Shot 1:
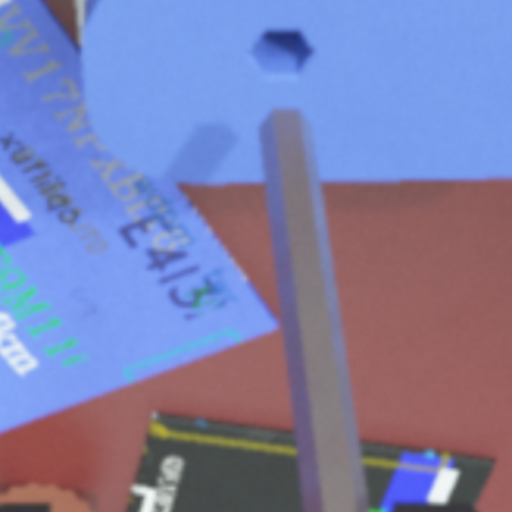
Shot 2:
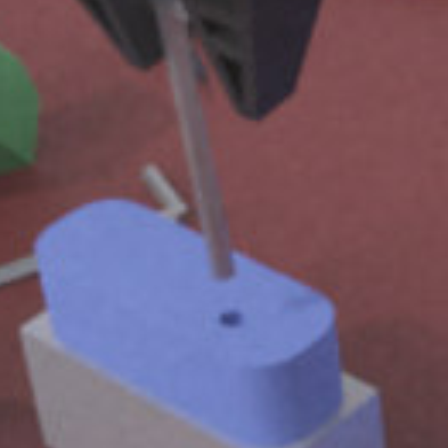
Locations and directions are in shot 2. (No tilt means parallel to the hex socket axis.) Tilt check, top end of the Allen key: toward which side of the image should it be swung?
Right
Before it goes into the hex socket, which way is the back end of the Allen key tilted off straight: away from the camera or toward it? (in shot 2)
The back end is tilted 2° away from the camera.
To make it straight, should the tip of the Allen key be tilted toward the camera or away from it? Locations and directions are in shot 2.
The tip should be tilted 2° away from the camera.
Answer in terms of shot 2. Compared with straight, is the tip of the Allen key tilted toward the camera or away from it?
The tip is tilted 2° toward the camera.
